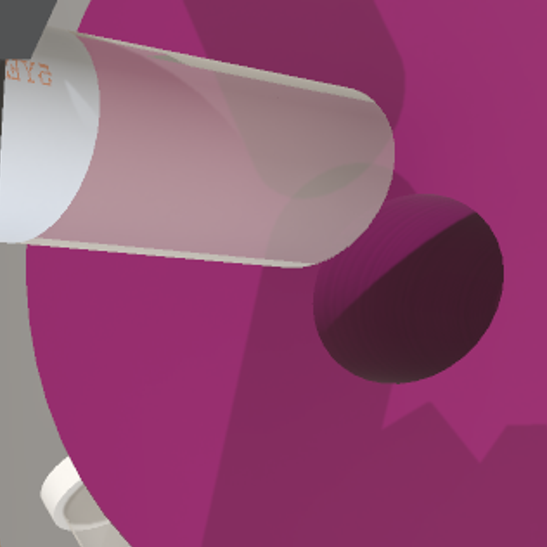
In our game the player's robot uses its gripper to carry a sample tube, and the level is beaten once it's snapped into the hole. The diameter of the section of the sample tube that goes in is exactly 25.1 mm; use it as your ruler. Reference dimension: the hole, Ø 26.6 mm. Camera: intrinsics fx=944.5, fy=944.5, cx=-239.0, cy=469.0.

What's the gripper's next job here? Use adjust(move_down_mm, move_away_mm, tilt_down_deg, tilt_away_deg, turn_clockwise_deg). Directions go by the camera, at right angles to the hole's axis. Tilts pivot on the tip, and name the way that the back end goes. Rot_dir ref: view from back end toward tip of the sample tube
adjust(13.7, -11.5, 0, 0, 0)
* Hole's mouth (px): [399, 290]
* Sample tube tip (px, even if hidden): [311, 179]
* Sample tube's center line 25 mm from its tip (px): [183, 161]
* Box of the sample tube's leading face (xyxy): [244, 96, 390, 258]
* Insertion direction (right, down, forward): [0.92, -0.02, 0.40]
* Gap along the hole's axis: 9.2 mm
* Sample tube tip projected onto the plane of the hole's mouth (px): [354, 185]
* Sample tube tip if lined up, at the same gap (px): [356, 286]
